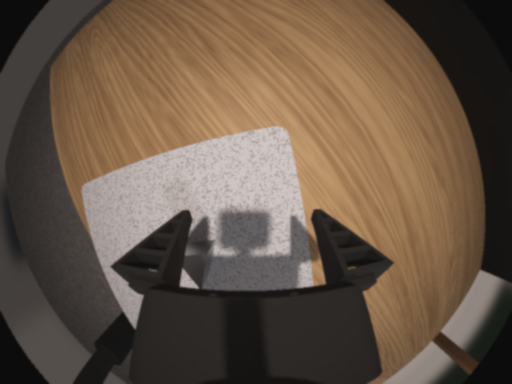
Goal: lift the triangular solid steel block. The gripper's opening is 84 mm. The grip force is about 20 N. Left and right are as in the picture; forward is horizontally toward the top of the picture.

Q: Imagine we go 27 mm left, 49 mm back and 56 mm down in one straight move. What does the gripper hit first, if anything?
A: The triangular solid steel block
